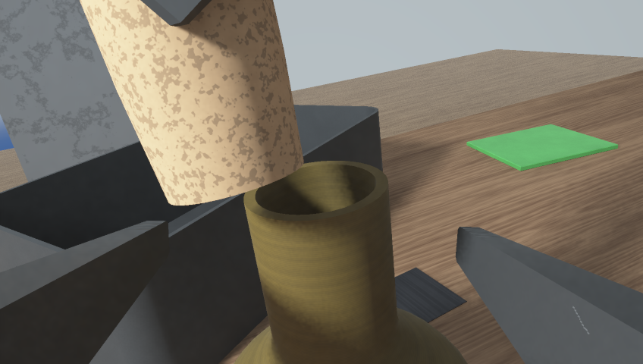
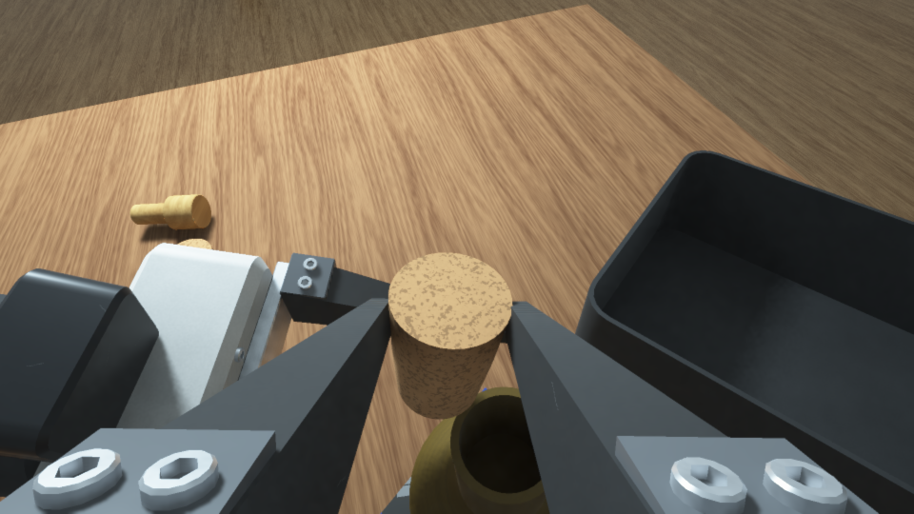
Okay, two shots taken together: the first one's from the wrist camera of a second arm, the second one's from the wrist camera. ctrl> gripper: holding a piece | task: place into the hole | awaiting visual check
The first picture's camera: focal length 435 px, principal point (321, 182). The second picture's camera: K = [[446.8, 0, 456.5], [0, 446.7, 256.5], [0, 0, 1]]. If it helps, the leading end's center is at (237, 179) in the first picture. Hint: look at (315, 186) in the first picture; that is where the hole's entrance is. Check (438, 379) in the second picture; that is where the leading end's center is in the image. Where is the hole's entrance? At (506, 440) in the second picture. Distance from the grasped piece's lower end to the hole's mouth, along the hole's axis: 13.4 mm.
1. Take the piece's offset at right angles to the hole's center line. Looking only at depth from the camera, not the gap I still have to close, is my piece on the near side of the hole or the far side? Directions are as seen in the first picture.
It's on the near side.
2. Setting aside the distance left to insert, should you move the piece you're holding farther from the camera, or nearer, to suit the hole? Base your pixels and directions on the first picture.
Farther
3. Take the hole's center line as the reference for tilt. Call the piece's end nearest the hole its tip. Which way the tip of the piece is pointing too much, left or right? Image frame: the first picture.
It points too much to the right.
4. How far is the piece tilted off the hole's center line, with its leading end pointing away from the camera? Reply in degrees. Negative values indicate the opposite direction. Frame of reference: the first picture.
-9.4
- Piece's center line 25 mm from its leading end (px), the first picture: (198, 54)
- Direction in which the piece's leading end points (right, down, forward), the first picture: [0.25, 0.94, 0.23]
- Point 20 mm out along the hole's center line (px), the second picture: (508, 420)
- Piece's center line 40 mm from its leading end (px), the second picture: (449, 305)
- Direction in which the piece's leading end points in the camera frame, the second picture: [-0.11, 0.71, 0.70]
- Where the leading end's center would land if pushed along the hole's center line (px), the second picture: (441, 395)
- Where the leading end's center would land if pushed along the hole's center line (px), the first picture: (249, 237)
